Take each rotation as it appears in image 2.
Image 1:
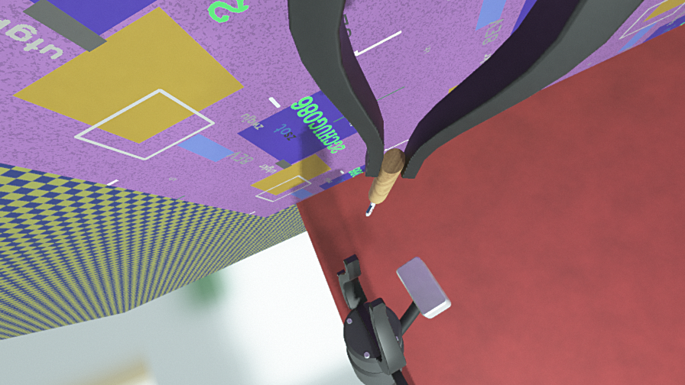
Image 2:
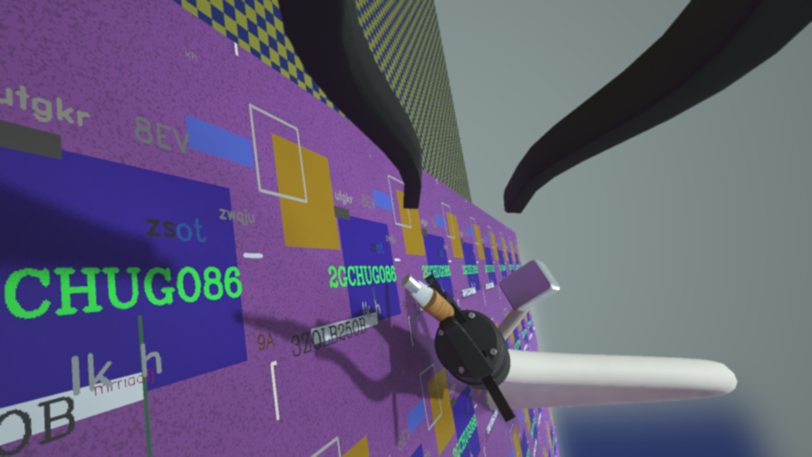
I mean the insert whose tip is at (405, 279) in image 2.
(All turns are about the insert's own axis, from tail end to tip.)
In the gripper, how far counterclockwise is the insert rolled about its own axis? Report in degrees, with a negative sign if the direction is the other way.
29
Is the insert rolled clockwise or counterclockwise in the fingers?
Counterclockwise
